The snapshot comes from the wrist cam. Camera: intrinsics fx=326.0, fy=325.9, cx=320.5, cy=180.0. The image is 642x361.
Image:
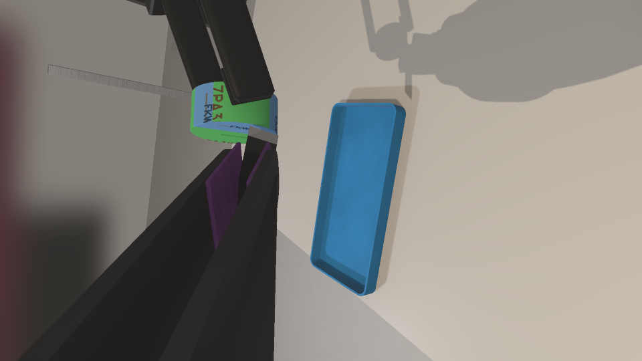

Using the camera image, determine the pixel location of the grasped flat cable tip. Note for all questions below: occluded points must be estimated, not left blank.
[264, 131]

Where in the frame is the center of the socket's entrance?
[236, 136]

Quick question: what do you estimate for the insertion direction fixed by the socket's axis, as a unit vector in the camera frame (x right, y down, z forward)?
[0.00, -0.99, 0.12]

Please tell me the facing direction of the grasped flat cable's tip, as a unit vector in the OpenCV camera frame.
[0.13, -0.96, 0.26]

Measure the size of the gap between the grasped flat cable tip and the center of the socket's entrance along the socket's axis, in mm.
2.1

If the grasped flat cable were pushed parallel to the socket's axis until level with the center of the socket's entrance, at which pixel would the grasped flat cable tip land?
[264, 125]

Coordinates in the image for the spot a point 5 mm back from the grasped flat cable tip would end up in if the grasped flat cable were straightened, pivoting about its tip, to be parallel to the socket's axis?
[264, 143]

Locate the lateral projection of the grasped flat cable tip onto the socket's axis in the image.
[236, 141]

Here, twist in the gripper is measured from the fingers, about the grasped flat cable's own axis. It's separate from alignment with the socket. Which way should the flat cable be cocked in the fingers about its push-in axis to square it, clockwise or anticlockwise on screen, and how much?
anticlockwise, 30°

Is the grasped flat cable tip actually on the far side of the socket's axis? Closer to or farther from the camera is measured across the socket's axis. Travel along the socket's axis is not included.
No

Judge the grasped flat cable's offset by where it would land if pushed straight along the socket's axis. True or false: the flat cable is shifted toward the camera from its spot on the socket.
True

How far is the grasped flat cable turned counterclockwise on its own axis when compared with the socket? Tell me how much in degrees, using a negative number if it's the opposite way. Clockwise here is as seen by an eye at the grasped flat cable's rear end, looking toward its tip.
+2

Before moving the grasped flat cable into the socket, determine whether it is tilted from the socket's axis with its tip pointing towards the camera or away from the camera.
Away

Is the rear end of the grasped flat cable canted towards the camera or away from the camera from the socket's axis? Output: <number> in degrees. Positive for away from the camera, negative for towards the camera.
-6

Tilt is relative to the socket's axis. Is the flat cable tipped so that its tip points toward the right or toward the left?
Its tip points toward the right.

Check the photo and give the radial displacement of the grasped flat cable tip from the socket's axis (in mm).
23.3
